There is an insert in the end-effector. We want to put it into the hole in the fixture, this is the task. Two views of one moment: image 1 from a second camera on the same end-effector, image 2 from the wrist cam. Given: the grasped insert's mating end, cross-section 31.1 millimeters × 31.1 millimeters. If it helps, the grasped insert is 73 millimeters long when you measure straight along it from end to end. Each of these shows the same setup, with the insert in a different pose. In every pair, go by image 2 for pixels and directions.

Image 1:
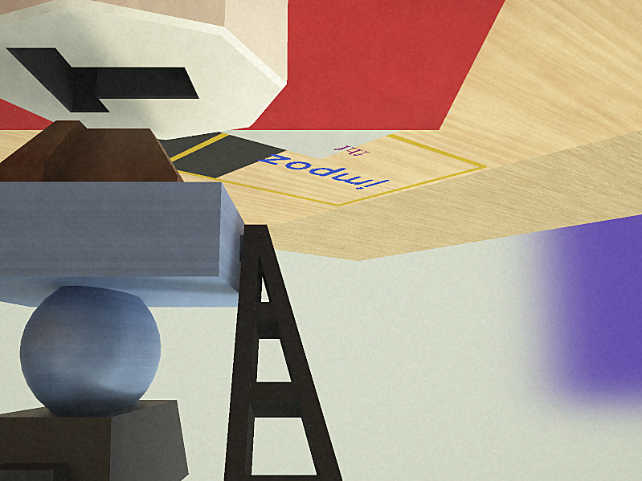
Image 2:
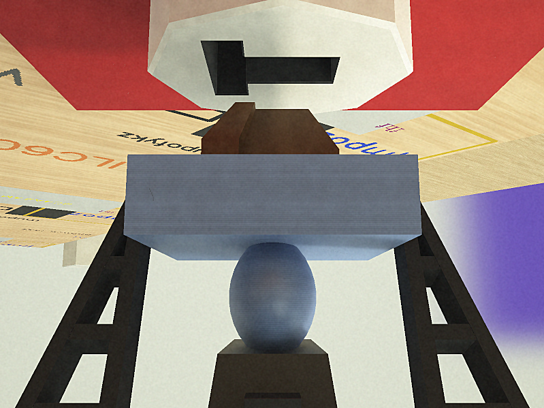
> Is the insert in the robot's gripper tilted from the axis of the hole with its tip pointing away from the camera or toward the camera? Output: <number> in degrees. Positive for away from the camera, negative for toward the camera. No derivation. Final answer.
0.0

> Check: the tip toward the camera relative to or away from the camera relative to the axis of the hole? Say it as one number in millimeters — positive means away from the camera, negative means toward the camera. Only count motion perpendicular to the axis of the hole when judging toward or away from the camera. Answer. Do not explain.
0

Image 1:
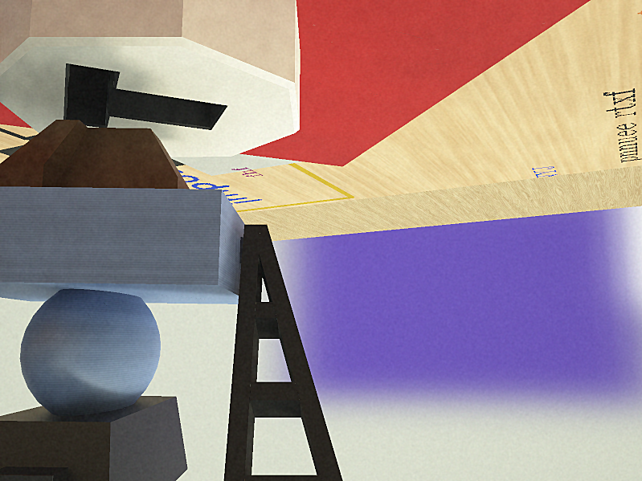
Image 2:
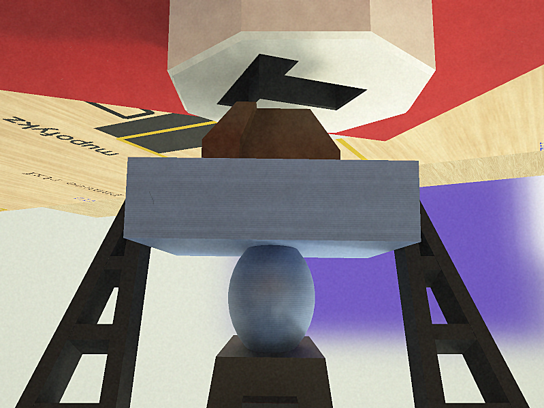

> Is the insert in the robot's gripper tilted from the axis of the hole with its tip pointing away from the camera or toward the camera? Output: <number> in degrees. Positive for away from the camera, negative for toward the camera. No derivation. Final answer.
-1.9

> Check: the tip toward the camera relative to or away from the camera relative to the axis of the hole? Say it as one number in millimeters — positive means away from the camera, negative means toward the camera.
-2
